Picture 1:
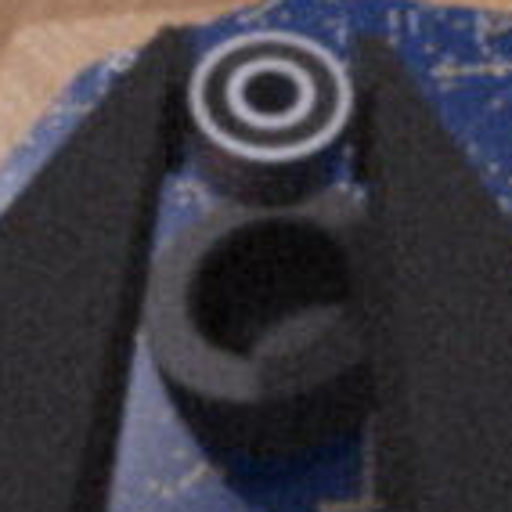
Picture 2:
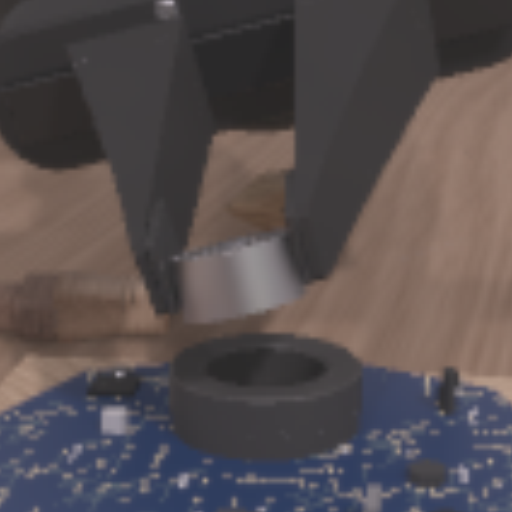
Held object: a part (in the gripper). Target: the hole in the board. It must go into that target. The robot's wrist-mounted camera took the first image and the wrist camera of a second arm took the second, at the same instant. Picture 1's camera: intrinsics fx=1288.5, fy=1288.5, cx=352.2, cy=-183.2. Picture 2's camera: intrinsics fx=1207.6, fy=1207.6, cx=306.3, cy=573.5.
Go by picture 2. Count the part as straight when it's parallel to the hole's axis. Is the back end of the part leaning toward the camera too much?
No
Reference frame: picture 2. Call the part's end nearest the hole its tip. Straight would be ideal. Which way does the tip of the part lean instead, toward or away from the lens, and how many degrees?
Toward the lens, 10°
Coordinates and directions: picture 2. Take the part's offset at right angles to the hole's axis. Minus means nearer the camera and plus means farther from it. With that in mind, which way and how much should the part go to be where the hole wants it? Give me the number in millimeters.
+11 mm
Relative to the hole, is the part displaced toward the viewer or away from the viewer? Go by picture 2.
Toward the viewer
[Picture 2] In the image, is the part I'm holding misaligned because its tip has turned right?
Yes
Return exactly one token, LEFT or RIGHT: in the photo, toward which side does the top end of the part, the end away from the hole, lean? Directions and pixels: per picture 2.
LEFT
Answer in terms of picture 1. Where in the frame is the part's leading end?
(268, 141)
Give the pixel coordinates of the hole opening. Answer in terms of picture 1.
(270, 282)
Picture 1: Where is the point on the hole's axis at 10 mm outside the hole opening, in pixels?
(255, 232)
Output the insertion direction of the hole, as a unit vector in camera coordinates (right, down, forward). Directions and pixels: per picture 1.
[0.16, 0.85, 0.51]
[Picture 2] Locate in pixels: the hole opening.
(265, 364)
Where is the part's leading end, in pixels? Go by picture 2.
(246, 306)
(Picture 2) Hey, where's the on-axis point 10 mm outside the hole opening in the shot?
(264, 311)
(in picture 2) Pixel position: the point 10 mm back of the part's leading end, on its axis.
(232, 247)
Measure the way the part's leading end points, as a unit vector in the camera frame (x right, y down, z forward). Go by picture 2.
[0.22, 0.91, 0.35]
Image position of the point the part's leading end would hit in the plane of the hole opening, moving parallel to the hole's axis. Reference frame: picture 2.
(247, 386)
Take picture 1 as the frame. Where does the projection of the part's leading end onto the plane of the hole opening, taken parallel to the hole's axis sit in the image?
(288, 214)
